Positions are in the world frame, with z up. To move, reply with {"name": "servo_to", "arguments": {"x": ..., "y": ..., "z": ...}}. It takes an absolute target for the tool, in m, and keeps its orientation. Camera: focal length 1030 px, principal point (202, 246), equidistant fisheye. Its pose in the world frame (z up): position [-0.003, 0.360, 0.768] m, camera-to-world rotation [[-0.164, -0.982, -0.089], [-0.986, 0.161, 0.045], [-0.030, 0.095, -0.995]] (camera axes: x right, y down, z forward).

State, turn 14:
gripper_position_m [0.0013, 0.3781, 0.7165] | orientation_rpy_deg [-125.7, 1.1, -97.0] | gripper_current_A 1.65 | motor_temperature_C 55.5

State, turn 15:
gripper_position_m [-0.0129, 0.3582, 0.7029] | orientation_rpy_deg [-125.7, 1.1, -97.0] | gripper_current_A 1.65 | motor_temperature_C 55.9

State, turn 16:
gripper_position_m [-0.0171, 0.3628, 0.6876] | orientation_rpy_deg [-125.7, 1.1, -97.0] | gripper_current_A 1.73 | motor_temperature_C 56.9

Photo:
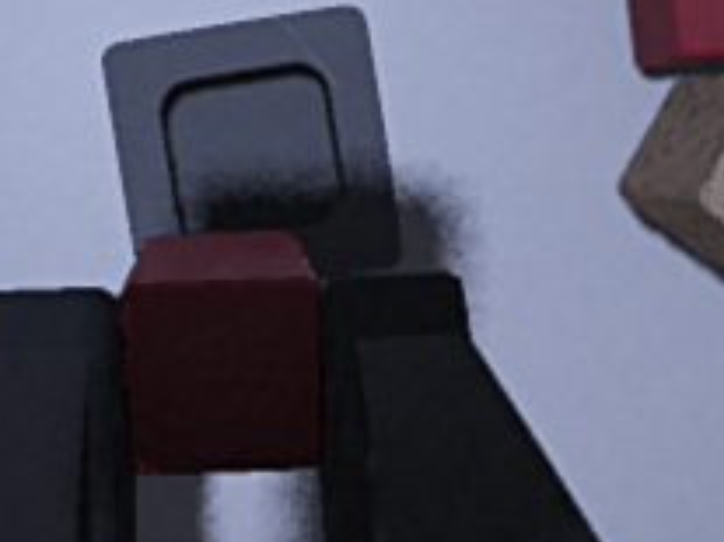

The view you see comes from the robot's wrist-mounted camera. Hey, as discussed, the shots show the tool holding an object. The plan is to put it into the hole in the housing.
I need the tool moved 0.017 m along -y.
{"name": "servo_to", "arguments": {"x": -0.0171, "y": 0.3458, "z": 0.6876}}
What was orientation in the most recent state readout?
[-125.7, 1.1, -97.0]
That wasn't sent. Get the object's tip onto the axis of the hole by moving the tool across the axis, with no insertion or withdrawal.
{"name": "servo_to", "arguments": {"x": -0.0033, "y": 0.3570, "z": 0.6876}}
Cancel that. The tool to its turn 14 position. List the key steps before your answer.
Now at [-0.0171, 0.3628, 0.6876]
Move by [0.0184, 0.0153, 0.0289]
x: -0.0171 + 0.0184 = 0.0013
y: 0.3628 + 0.0153 = 0.3781
z: 0.6876 + 0.0289 = 0.7165
=> {"name": "servo_to", "arguments": {"x": 0.0013, "y": 0.3781, "z": 0.7165}}
